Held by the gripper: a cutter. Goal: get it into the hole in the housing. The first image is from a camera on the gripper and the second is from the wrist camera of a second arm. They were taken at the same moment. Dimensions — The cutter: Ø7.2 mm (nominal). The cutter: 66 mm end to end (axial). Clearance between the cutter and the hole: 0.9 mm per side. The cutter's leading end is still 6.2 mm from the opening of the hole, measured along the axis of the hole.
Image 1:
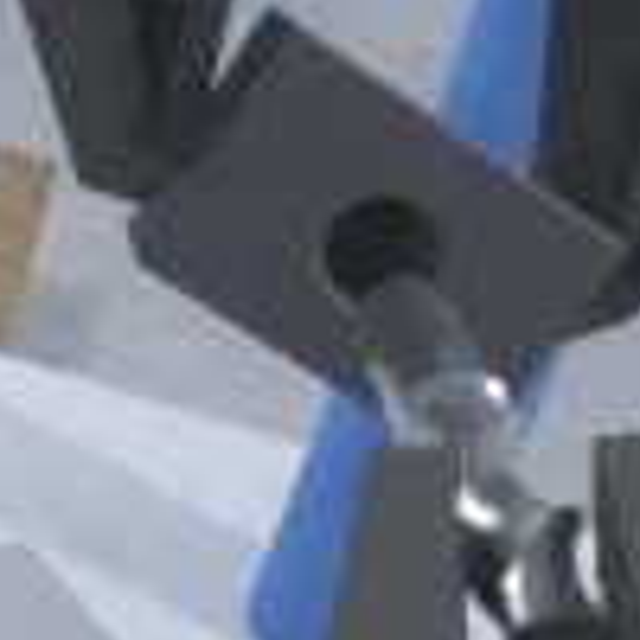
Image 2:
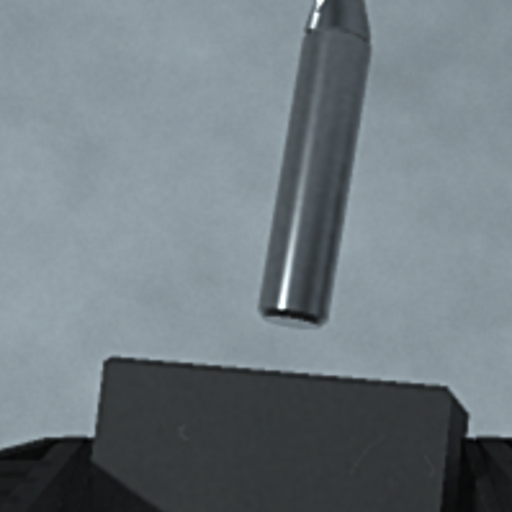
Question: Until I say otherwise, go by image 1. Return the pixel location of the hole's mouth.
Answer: [383, 254]

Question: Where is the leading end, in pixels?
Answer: [400, 321]

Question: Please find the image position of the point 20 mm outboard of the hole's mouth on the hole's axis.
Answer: [433, 310]

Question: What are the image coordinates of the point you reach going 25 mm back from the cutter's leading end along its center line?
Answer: [449, 410]

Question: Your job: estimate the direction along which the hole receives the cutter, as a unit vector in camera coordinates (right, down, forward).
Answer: [-0.17, -0.26, 0.95]

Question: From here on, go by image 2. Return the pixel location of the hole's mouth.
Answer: [301, 383]

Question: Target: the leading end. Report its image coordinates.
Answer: [291, 323]

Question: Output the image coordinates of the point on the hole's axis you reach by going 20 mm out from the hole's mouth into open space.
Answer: [323, 179]

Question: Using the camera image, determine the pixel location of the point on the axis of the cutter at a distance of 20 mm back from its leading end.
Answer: [323, 129]

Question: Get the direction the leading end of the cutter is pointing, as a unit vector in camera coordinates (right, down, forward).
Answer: [-0.16, 0.98, -0.09]

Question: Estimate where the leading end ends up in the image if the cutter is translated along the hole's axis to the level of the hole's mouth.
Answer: [284, 385]

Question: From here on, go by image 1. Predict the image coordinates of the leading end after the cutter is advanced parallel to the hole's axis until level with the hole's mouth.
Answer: [386, 303]

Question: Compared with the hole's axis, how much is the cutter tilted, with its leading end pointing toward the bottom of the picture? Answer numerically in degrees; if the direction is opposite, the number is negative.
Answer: 0

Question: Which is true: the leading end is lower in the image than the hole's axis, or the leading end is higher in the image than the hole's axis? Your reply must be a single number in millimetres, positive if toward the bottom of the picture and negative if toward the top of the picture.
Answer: 4

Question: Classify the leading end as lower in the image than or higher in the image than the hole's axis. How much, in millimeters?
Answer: 4 mm lower

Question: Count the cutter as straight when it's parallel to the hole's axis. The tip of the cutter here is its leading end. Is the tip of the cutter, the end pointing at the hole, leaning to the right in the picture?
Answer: Yes

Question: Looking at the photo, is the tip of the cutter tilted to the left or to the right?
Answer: To the right.
